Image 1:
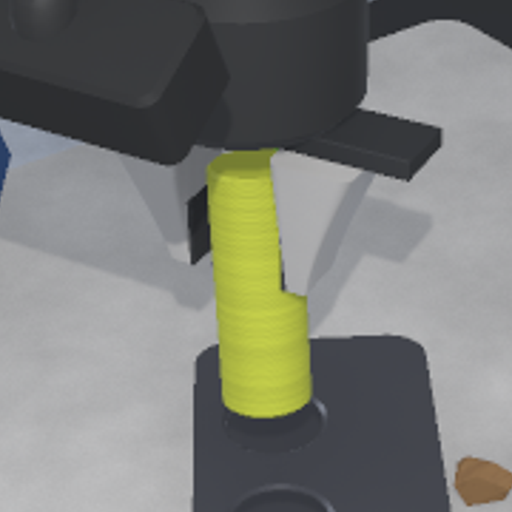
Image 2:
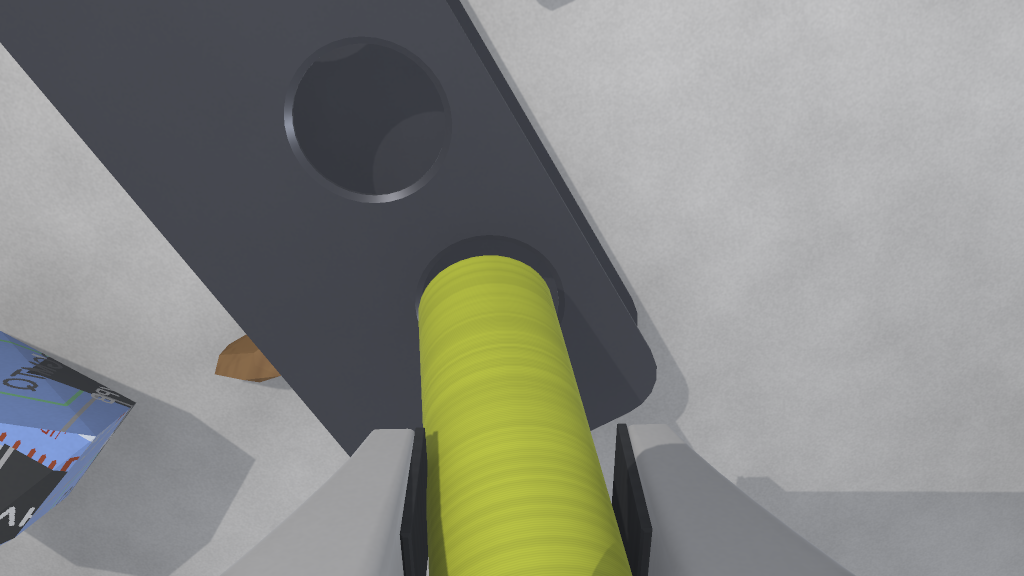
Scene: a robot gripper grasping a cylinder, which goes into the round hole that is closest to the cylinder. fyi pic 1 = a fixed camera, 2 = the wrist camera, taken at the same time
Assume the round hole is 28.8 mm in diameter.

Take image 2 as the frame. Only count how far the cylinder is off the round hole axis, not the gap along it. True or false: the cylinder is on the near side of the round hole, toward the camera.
True

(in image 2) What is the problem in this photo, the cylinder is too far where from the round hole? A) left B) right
A

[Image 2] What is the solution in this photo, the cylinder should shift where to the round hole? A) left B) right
B

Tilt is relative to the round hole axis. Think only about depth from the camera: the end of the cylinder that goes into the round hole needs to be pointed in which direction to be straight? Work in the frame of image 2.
Away from the camera

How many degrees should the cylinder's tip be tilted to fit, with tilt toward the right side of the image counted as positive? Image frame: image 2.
6°
